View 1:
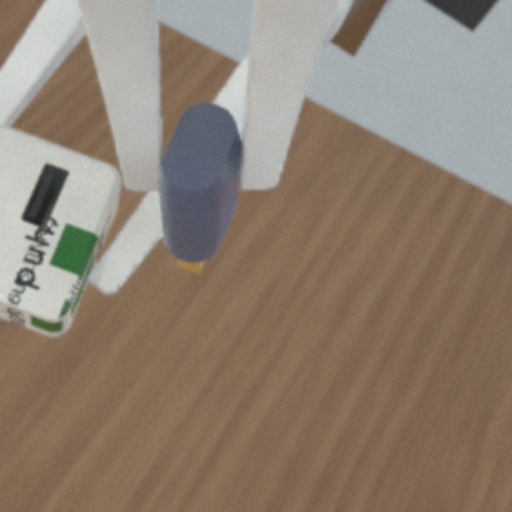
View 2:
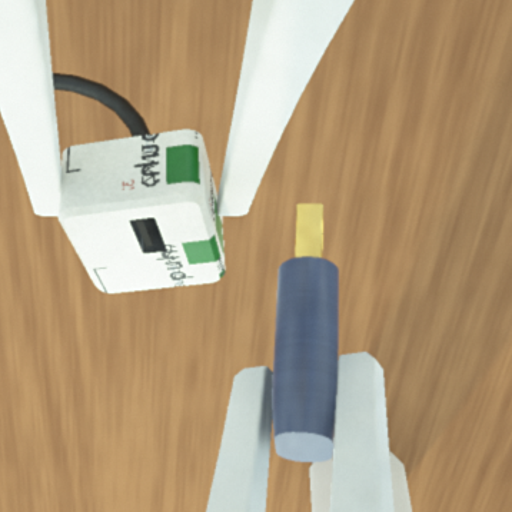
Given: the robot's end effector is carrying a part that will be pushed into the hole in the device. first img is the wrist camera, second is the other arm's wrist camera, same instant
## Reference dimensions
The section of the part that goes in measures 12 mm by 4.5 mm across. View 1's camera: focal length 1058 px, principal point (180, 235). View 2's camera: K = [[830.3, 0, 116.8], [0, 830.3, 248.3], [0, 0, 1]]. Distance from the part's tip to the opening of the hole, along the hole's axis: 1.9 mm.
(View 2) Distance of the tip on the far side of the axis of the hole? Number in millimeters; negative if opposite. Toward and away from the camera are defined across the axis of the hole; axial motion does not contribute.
-4.5
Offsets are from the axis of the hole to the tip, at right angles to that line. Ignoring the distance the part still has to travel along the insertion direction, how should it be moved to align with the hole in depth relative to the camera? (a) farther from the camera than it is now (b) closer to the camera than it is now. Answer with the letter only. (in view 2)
a
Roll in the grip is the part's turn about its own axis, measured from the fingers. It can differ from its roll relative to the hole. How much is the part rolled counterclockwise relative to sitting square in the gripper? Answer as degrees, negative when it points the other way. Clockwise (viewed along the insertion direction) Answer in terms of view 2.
-23
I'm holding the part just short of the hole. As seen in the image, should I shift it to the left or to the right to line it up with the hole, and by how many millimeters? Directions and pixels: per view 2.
To the left, 30.1 mm
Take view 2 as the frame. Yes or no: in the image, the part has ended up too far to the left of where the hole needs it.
No
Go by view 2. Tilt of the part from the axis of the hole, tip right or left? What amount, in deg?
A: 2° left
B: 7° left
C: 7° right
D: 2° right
C
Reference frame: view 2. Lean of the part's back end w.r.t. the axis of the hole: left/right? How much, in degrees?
Left, 7°
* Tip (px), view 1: (200, 242)
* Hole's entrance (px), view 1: (45, 195)
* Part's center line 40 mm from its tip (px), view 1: (199, 152)
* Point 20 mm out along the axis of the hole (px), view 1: (43, 155)
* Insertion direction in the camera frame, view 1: [-0.10, 0.31, 0.95]
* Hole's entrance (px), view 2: (148, 236)
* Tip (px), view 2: (310, 221)
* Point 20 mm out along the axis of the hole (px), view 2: (148, 329)
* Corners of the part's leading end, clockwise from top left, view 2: (297, 202), (323, 202), (323, 238), (298, 238)
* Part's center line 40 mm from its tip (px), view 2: (304, 433)
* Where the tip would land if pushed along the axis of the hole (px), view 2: (309, 212)
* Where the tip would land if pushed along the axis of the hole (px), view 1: (198, 245)
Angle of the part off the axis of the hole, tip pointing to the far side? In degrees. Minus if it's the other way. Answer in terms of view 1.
-1
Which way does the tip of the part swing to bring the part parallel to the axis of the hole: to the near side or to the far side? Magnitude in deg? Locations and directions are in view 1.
Far side, 1°
